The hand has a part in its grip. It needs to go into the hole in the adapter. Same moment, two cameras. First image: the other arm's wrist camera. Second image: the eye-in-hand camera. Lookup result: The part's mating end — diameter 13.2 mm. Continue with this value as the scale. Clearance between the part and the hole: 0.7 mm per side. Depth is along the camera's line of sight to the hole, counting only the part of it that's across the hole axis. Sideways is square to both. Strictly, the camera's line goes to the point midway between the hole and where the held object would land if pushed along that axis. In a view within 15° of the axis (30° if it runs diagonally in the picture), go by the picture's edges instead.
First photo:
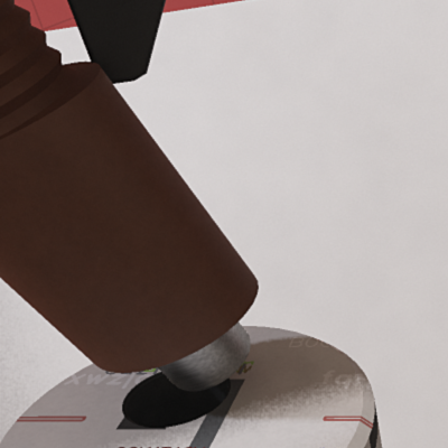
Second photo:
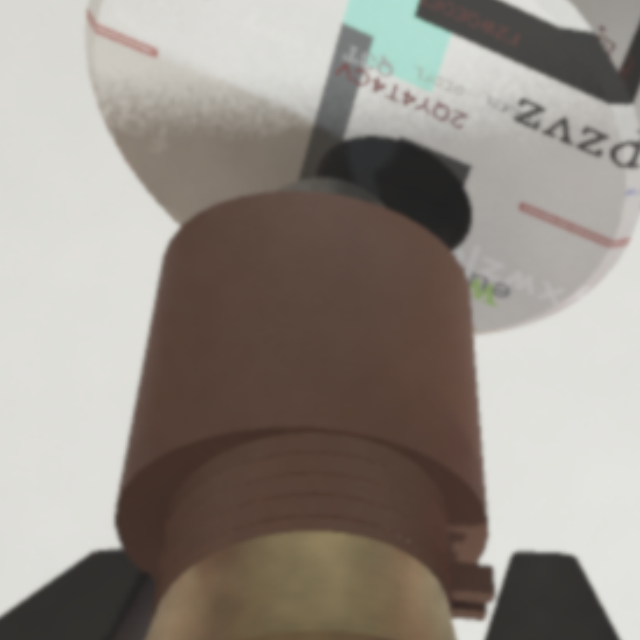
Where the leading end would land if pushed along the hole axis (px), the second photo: [337, 212]
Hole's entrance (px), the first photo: [177, 394]
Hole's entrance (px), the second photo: [394, 200]
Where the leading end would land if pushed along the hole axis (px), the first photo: [219, 376]
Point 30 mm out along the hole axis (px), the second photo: [278, 403]

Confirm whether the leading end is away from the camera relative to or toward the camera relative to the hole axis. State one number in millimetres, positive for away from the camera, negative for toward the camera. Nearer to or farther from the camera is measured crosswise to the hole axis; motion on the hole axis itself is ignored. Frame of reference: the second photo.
+5.2

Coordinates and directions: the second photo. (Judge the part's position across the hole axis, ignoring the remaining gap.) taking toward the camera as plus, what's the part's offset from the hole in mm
-5.2 mm
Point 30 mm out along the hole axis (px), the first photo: [109, 213]
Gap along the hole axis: 3.2 mm
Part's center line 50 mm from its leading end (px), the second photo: [308, 598]
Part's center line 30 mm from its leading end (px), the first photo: [73, 204]

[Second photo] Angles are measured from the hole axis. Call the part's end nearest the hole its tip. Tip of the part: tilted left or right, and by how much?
Left by 15°

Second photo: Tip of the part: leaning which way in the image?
Left

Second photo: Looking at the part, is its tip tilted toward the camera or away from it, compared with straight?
away

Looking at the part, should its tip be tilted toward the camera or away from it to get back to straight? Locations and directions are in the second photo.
toward
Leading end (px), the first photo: [213, 360]
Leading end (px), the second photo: [325, 231]

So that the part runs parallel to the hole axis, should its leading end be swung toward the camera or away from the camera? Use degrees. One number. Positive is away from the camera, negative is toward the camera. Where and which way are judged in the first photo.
-1
